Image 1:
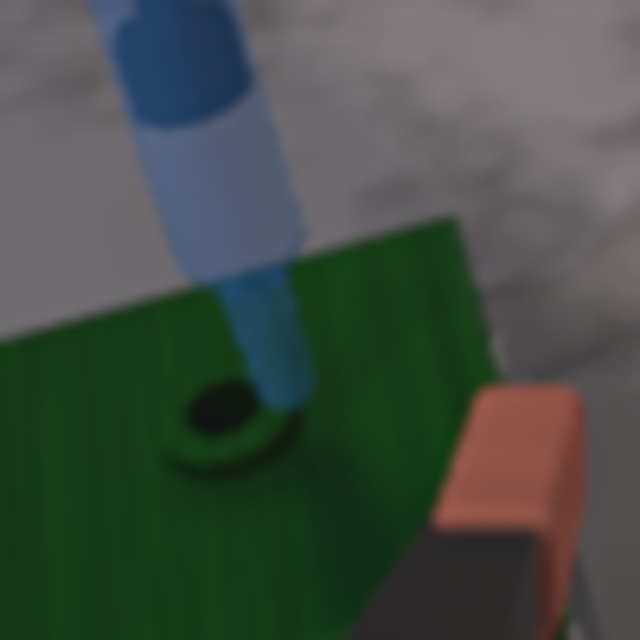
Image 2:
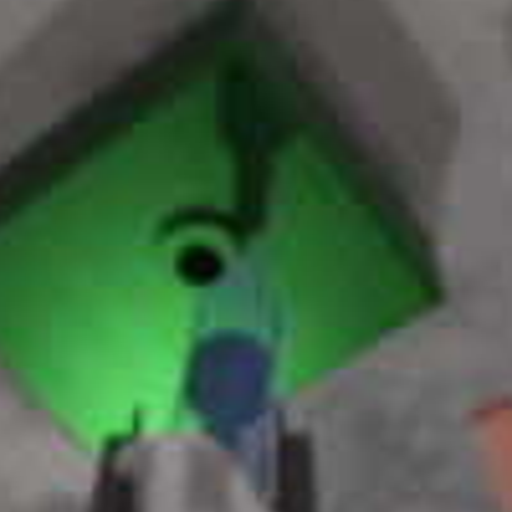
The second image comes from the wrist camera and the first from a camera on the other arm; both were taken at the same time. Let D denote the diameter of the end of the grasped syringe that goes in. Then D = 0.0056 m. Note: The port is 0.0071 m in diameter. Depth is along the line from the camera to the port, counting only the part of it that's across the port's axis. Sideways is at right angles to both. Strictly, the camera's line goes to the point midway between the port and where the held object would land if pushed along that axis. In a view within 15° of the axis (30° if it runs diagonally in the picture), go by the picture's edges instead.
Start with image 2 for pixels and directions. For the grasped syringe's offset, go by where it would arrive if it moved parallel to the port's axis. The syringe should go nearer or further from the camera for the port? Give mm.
Further, 1.9 mm.
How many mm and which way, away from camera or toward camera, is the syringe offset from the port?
1.9 mm toward the camera.
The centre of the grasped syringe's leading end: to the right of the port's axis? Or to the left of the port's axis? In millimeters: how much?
6.4 mm right
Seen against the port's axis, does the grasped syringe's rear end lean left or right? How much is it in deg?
4 degrees left
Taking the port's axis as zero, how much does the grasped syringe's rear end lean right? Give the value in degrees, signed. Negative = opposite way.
-4
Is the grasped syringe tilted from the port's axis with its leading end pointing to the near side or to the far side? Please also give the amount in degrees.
5 degrees to the far side
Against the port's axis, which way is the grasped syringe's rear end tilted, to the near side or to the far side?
near side
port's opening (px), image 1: [223, 407]
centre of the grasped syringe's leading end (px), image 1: [289, 391]
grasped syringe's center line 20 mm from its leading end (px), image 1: [223, 192]
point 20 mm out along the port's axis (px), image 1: [153, 230]
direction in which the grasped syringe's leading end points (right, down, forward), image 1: [0.15, 0.83, 0.54]
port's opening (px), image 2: [199, 265]
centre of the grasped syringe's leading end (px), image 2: [246, 263]
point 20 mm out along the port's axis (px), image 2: [194, 346]
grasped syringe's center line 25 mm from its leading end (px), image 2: [233, 351]
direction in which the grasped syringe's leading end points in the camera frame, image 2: [0.06, -0.51, 0.86]
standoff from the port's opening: 2.1 mm
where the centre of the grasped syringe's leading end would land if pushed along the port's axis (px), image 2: [246, 255]
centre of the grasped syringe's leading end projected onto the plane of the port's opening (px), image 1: [295, 409]
